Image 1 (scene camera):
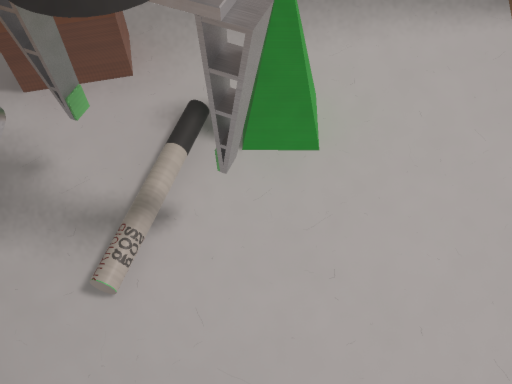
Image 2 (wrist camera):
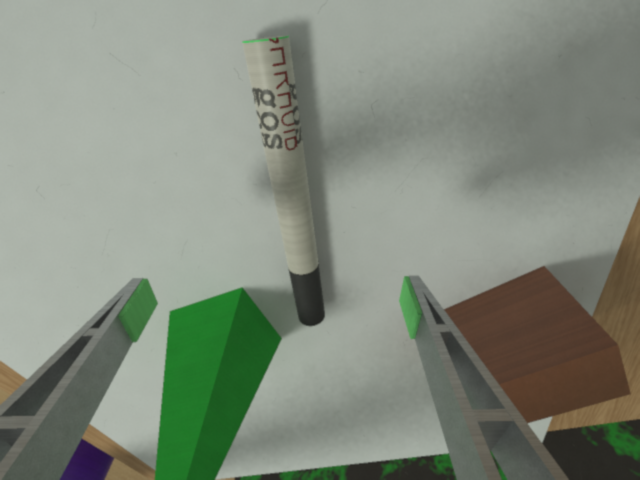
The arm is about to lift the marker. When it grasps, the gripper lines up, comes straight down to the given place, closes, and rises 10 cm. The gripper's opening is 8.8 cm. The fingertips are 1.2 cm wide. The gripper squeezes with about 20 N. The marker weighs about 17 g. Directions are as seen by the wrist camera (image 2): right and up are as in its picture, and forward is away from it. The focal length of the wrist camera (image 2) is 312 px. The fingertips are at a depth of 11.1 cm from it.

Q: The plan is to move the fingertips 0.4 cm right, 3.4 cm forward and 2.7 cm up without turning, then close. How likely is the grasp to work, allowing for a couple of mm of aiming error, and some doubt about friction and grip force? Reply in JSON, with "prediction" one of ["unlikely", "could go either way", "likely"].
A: {"prediction": "could go either way"}

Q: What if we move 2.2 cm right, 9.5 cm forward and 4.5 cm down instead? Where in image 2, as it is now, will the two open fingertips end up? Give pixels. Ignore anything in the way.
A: (264, 334) and (397, 333)
